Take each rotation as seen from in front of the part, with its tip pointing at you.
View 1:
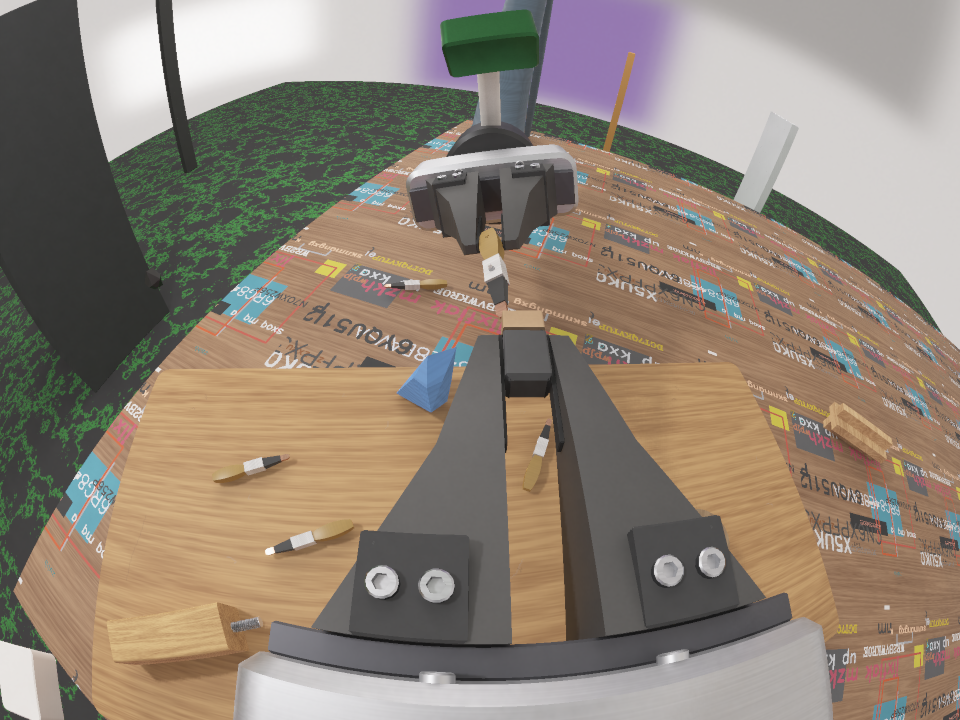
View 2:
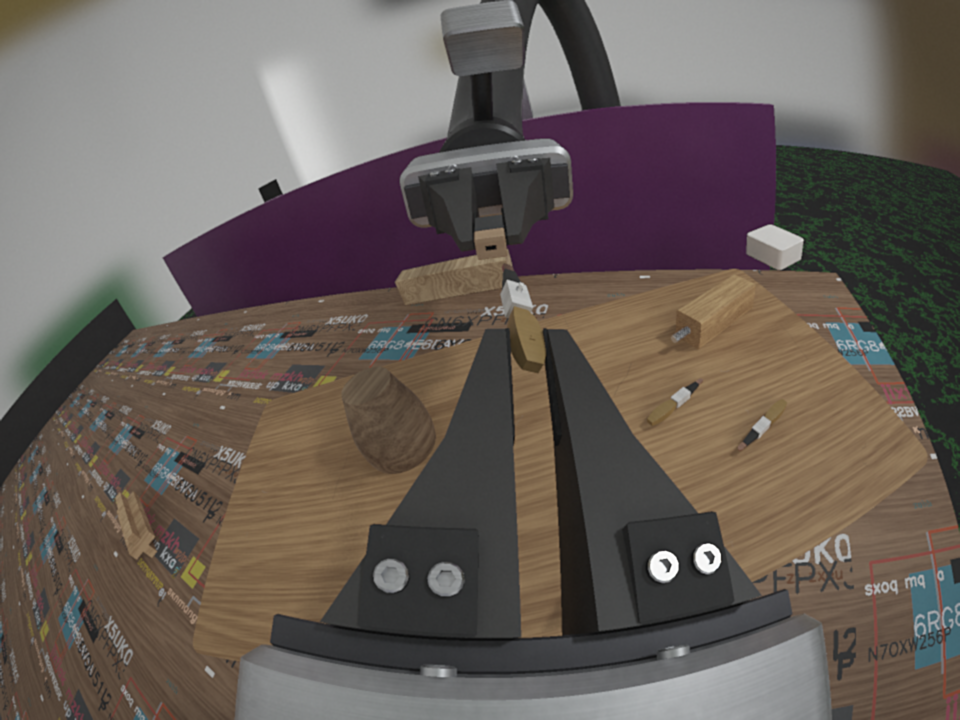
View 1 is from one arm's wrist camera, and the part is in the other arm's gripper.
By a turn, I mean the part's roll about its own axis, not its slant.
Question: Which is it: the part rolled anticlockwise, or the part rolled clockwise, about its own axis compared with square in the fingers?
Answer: anticlockwise
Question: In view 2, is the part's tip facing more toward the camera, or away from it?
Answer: away
